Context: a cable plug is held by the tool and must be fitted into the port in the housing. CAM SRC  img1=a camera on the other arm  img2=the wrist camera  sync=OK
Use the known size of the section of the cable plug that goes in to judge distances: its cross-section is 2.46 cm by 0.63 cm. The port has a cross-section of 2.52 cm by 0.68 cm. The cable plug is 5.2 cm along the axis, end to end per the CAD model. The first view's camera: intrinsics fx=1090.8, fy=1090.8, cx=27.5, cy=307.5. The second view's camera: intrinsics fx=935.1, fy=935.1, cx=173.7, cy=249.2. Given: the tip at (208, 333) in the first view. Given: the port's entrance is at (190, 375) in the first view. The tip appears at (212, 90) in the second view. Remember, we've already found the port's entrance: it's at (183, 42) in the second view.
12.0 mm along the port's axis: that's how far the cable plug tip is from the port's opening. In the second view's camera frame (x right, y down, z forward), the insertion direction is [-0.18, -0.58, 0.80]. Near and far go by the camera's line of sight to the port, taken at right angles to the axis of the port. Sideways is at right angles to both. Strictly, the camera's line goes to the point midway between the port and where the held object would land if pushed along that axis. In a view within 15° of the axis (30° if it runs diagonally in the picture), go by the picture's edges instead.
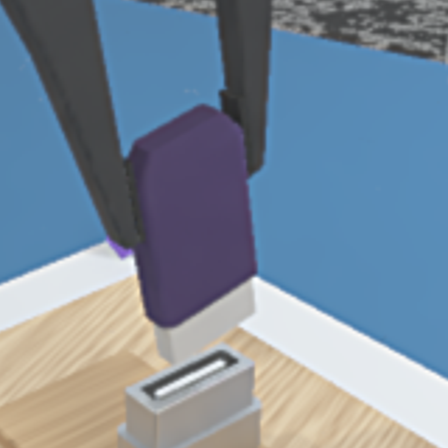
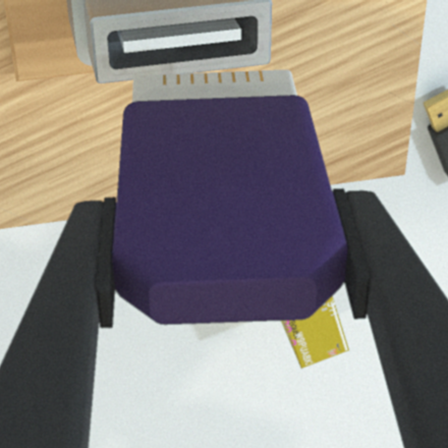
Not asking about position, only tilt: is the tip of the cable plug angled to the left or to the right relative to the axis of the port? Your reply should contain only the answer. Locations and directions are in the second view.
Right
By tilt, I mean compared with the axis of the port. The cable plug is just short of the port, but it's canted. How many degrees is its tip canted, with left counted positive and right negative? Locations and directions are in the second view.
-9°
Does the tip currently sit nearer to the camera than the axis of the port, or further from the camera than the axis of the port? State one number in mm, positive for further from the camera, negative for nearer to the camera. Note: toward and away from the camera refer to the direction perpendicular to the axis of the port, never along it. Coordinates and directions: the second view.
3.7
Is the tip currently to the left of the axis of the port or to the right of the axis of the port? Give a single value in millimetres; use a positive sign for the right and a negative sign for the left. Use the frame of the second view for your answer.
0.9
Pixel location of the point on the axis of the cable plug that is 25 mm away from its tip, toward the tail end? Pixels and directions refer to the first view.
(194, 242)
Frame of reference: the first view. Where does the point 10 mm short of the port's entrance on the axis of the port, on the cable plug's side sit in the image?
(191, 338)
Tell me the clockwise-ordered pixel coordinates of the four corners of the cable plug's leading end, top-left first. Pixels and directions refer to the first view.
(156, 355), (239, 301), (258, 312), (175, 368)
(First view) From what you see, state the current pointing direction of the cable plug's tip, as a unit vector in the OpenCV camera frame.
[0.21, 0.77, 0.60]
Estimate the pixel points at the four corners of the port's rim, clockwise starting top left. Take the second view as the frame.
(106, 31), (258, 14), (257, 53), (109, 70)
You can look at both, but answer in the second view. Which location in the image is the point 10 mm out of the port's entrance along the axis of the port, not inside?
(195, 68)
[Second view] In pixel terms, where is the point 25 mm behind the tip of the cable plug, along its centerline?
(220, 173)
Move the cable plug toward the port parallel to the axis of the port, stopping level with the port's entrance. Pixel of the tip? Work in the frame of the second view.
(197, 58)
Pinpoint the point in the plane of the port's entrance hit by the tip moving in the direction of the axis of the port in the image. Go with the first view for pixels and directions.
(207, 377)
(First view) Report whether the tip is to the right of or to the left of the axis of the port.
Right
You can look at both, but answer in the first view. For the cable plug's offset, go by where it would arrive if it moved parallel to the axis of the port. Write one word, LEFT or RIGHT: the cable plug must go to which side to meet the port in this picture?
LEFT
